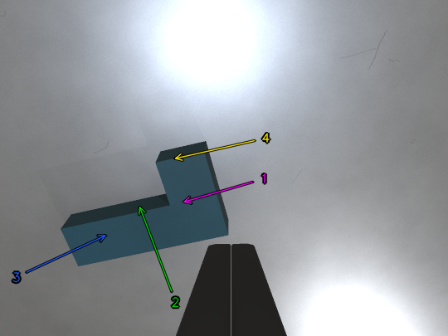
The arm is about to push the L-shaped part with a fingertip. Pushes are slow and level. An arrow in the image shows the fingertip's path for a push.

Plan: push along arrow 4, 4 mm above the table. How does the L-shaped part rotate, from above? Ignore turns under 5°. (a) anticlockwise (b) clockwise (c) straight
a
